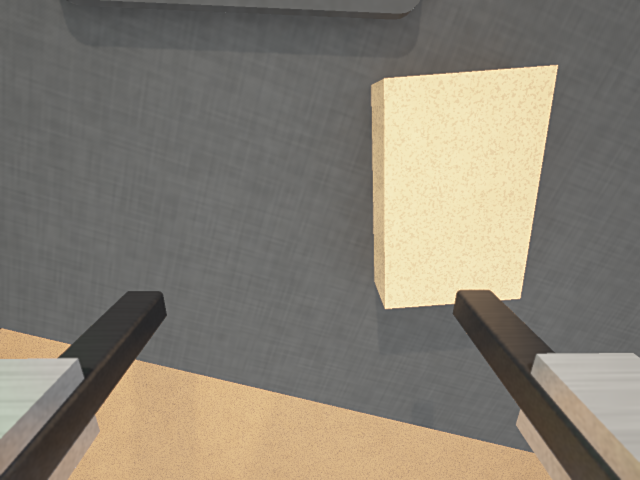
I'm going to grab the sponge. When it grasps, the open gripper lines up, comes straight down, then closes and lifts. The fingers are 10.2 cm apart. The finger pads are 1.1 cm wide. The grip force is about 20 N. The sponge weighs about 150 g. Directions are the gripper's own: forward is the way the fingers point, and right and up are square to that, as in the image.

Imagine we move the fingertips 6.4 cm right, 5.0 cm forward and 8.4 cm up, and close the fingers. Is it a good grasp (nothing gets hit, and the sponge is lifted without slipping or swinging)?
No.

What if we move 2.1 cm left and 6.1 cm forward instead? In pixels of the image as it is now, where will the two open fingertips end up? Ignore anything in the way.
(173, 242) and (368, 242)
